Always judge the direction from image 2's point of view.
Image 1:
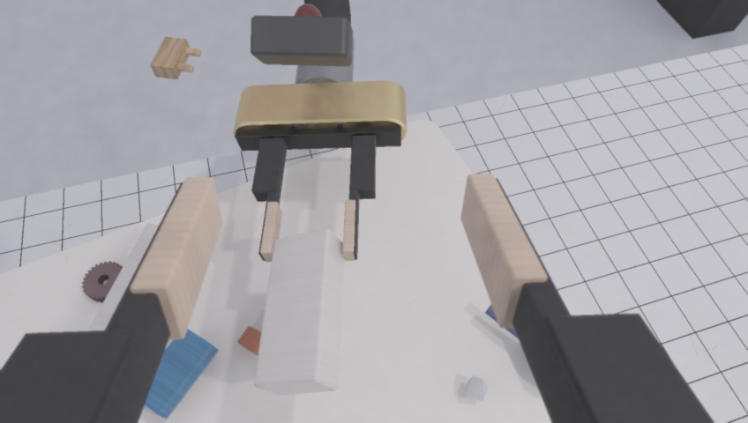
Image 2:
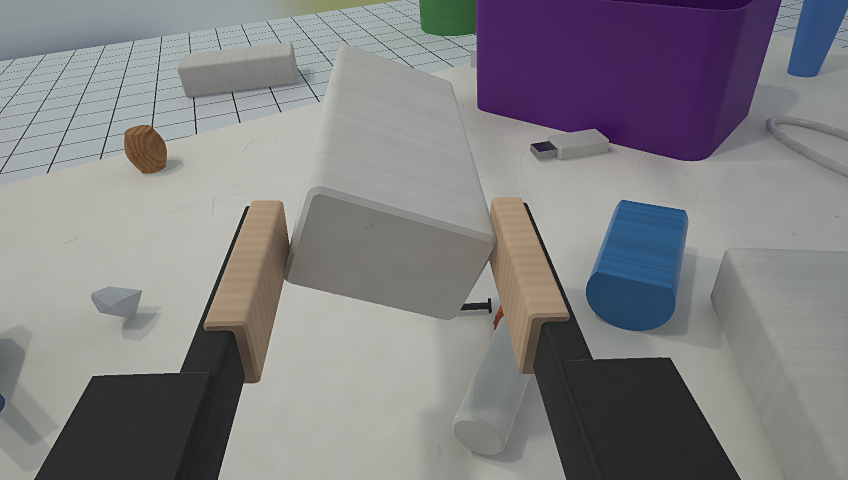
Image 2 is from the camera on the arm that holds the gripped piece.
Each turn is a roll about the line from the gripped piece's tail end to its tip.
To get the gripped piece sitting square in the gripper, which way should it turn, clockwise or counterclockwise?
Counterclockwise
